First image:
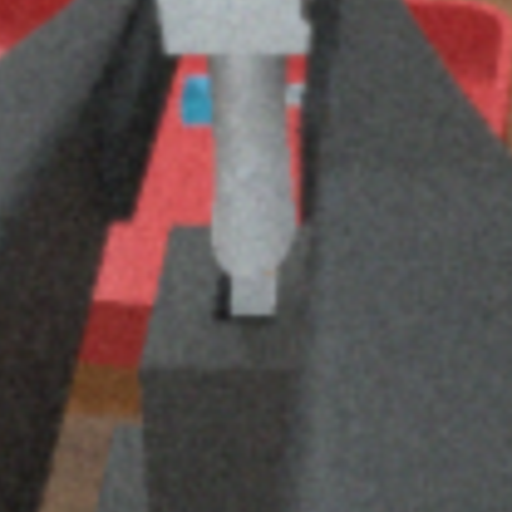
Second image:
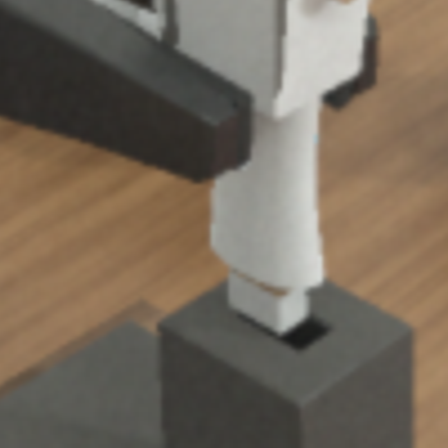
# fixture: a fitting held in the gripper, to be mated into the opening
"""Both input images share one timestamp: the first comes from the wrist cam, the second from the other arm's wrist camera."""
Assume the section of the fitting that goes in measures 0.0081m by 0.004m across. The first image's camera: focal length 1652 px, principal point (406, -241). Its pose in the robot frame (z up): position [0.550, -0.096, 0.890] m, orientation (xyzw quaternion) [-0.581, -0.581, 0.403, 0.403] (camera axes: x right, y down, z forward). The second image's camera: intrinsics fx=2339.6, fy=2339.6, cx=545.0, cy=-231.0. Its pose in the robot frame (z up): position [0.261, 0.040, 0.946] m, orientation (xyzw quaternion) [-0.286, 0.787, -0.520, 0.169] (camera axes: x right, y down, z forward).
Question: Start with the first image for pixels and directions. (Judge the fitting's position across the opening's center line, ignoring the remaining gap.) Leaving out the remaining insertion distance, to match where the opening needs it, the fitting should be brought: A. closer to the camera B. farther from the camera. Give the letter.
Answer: B
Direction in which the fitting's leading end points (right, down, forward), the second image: [-0.03, 0.91, 0.40]
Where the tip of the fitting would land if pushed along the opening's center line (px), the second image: (267, 320)
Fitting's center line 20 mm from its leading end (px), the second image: (264, 160)
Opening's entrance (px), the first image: (246, 289)
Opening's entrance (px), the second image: (286, 321)
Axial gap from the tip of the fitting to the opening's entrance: 1.2 mm
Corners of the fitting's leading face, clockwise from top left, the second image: (231, 306), (255, 290), (304, 318), (280, 334)
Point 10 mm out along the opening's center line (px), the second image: (285, 247)
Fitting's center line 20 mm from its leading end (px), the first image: (250, 115)
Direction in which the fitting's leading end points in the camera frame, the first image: [0.00, 0.94, 0.35]
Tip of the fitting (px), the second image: (267, 312)
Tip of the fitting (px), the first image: (256, 290)
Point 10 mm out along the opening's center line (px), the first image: (242, 204)
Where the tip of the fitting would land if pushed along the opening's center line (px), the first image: (256, 300)
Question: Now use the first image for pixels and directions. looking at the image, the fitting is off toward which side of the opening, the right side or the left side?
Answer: the right side
